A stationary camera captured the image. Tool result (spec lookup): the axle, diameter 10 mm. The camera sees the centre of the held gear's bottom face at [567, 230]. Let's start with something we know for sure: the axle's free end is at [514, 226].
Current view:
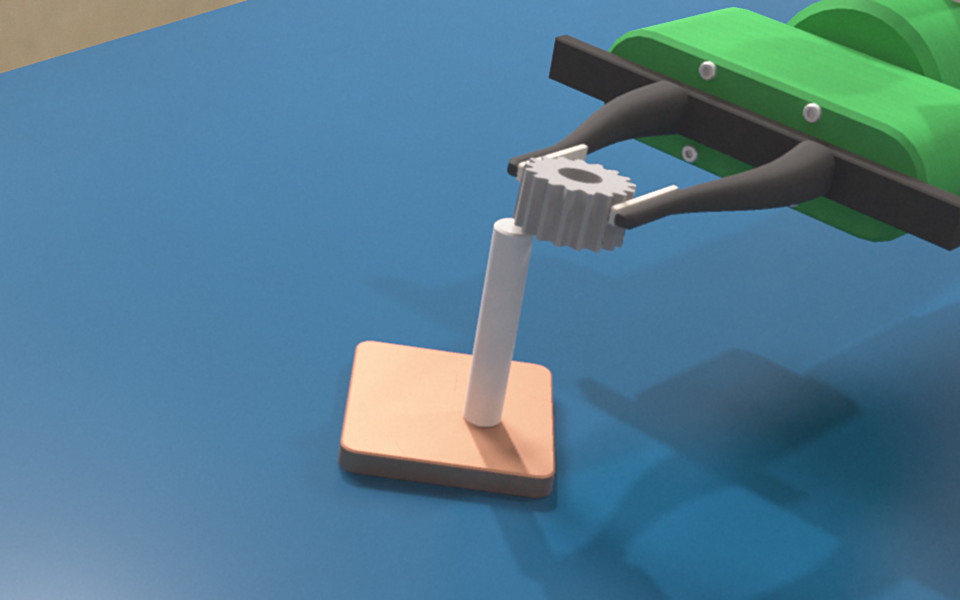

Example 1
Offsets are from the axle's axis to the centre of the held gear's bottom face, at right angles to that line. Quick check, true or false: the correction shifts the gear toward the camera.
False
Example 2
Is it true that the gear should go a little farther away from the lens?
Yes
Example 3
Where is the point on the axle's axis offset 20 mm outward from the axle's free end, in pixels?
[527, 150]
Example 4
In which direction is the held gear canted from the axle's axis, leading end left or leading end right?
Left
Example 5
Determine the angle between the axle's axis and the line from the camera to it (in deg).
66.5°
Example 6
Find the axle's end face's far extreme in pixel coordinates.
[516, 219]
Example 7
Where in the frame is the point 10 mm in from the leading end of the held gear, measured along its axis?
[576, 192]
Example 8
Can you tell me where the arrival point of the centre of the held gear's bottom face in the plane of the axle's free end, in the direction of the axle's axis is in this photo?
[566, 236]
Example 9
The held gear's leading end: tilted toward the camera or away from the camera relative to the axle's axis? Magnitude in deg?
Toward, 5.7°
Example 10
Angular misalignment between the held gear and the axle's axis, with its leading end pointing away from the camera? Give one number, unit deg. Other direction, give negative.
-5.7
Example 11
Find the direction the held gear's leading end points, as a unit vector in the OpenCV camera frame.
[-0.20, 0.92, 0.35]
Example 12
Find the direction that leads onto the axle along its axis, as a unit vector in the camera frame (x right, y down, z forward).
[-0.15, 0.89, 0.44]
